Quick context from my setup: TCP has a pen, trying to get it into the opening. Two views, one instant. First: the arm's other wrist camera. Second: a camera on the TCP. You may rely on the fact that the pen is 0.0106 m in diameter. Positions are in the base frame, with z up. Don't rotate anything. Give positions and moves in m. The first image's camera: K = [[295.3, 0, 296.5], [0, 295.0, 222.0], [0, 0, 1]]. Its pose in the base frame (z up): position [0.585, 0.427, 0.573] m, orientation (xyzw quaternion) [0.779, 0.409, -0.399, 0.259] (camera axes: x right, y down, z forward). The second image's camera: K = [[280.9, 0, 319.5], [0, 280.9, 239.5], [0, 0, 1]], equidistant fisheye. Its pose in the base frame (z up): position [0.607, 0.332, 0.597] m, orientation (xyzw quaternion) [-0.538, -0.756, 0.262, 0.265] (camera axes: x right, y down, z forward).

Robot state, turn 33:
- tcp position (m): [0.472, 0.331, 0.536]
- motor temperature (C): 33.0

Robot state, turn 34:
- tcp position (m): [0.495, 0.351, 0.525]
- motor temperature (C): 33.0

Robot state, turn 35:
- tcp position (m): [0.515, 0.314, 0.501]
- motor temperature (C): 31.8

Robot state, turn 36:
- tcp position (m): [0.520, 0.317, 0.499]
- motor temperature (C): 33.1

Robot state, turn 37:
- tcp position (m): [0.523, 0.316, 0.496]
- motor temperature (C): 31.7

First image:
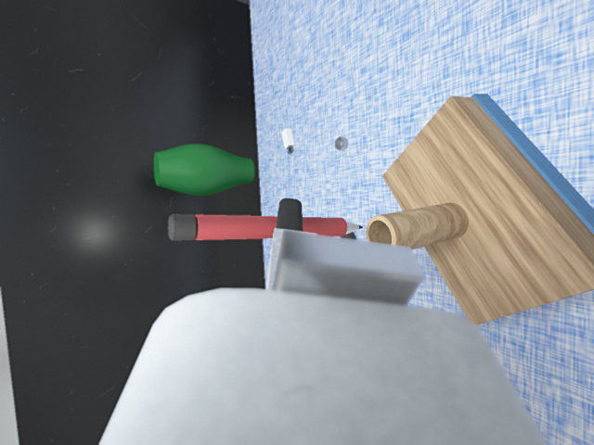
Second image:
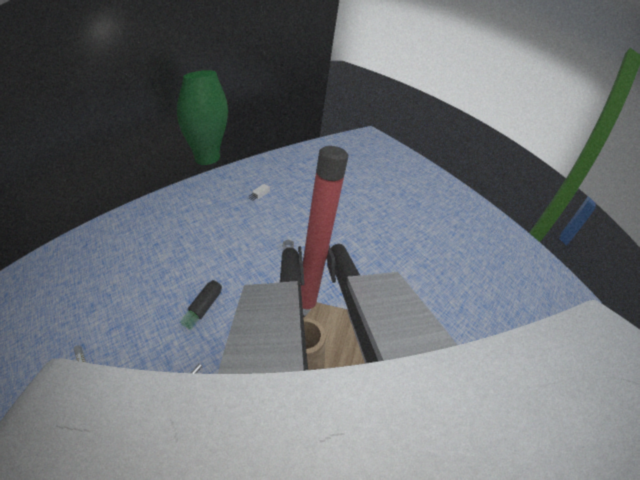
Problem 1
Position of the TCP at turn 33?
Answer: [0.472, 0.331, 0.536]
